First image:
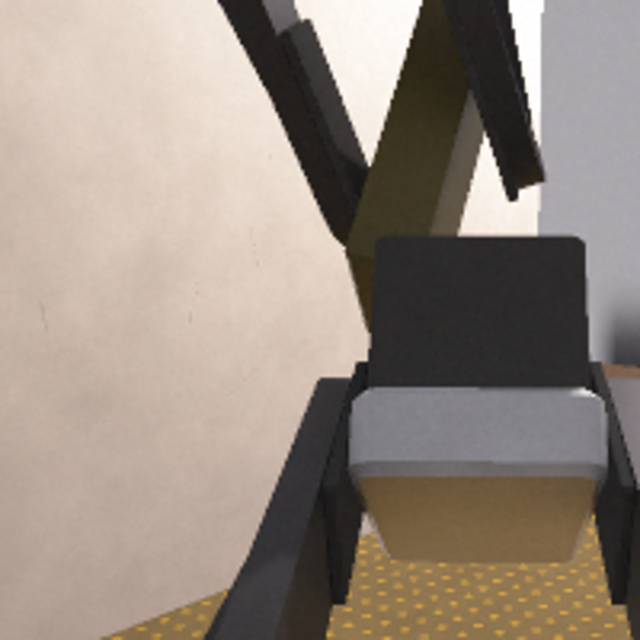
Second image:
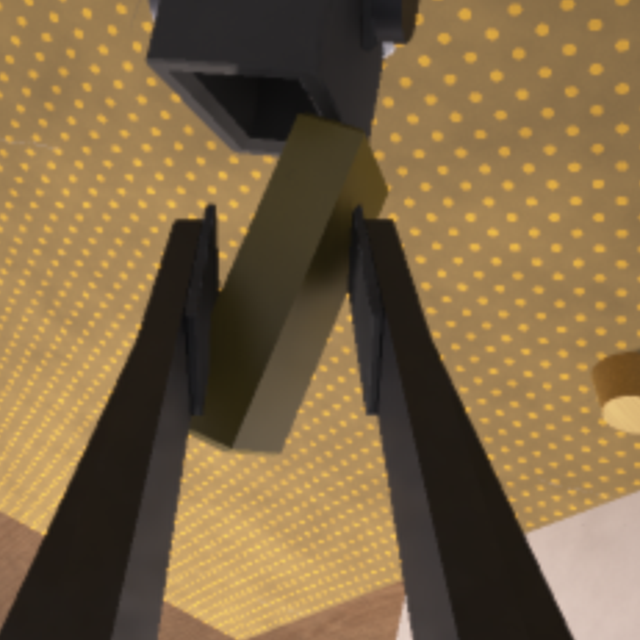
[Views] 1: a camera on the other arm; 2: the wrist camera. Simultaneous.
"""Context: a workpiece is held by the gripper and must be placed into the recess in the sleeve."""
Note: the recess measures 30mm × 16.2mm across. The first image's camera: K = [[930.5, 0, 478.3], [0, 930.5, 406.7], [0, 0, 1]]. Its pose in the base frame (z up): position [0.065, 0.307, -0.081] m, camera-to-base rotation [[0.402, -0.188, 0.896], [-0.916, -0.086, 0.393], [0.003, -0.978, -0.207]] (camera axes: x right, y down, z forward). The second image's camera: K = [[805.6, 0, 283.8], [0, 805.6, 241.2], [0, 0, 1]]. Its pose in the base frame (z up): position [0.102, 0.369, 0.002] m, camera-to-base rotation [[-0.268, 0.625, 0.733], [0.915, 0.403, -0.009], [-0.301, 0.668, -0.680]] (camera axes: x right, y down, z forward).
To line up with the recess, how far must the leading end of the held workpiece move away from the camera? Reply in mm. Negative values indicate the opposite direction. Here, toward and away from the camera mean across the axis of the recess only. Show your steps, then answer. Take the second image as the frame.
The second image: tip at (349, 150), recess at (267, 119)
The first image: tip at (389, 305), recess at (480, 312)
Let g be the gap along the axis, d the offset away from the second image's camera, and s the offset to the right in the second image
s ≈ 13.4 mm
In the second image it looks 2.1 mm out along the axis: 0.95 g + 0.32 d - 0.02 s = 2.1
In the first image it looks 0.9 mm out along the axis: 0.88 g - 0.45 d - 0.15 s = 0.9
Solving: g = 2.8 mm, d = -1.0 mm
So: 1.0
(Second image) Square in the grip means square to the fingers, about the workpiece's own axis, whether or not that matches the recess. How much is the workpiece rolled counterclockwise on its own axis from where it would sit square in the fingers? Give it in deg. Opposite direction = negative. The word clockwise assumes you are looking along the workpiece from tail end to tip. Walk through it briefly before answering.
Across its tip, its midline runs from (324, 142) to (375, 158)
Square in the fingers, that would run from (323, 140) to (375, 161)
So it's rolled about 16° counterclockwise
So: 16
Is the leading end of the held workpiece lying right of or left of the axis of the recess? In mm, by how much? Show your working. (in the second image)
Tip at (349, 150), recess at (267, 119)
Gap along the axis ≈ 2.7 mm
Pushed straight in, it lands at (352, 133)
Its miss has a component of 86.6 px right
Scale that way ≈ 6.44 px/mm
Offset = 86.6 / 6.44 = 13.4 mm
So: Right, 13.4 mm
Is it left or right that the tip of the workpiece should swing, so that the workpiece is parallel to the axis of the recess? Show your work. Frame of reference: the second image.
Tip at (349, 150)
30 mm back along its center line: (273, 330)
If it were straight, that would be at (315, 343)
The difference has a component of 43.4 px left
At about 6.76 px/mm, that's 43.4 / 6.76 = 6.4 mm
Its tail end leans asin(6.4 / 30) = 12° that way, so its tip points right
So: Left
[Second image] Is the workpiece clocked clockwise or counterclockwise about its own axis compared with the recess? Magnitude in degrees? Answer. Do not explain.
Counterclockwise, 1°
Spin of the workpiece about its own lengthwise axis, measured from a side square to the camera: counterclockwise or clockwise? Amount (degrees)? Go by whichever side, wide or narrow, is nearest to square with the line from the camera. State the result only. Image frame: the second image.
Counterclockwise, 18°
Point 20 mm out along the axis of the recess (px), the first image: (481, 191)
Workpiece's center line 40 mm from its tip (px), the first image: (453, 81)
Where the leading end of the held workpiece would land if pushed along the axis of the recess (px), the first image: (388, 322)
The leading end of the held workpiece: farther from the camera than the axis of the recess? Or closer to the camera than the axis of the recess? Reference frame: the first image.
Farther
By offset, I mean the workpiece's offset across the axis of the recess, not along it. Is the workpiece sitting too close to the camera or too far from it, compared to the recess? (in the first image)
Too far
